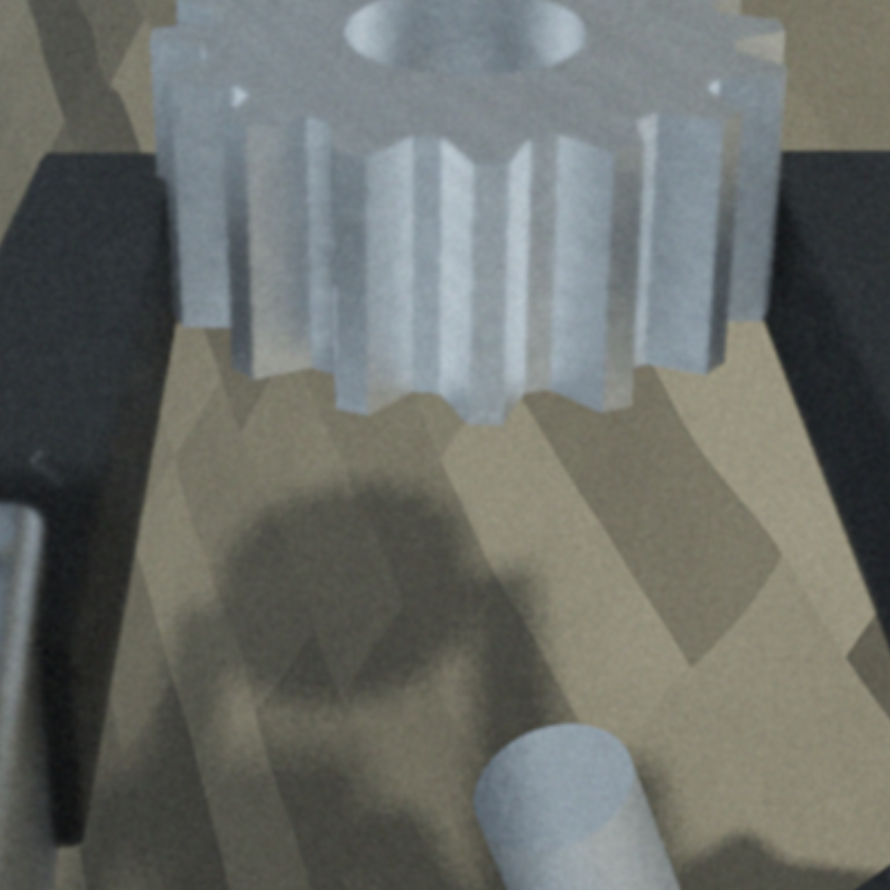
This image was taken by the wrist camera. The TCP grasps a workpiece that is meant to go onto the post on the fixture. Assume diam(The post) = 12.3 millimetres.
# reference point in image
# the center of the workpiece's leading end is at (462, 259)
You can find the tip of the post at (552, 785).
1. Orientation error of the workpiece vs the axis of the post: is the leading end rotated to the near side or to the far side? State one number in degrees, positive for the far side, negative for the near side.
3
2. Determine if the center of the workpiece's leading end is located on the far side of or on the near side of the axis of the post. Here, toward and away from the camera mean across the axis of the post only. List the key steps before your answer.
Leading end at (462, 259), post at (552, 785)
Gap along the axis ≈ 41.0 mm
Pushed straight on, it lands at (629, 709)
Its miss has a component of 44.3 px to the far side
Scale that way ≈ 9.39 px/mm
Offset = 44.3 / 9.39 = 4.7 mm
Answer: far side
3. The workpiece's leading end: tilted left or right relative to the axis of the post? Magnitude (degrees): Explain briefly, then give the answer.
Leading end at (462, 259)
10 mm back along its center line: (463, 128)
If it were straight, that would be at (415, 135)
The difference has a component of 47.3 px right
At about 14.83 px/mm, that's 47.3 / 14.83 = 3.2 mm
Its tail end leans asin(3.2 / 10) = 19° that way, so its leading end points left
Answer: left, 19 deg
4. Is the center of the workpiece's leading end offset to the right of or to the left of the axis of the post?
right
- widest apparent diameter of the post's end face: 164 px
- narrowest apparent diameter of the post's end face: 118 px
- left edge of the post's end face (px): (475, 813)
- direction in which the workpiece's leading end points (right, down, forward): [0.02, 0.93, 0.37]
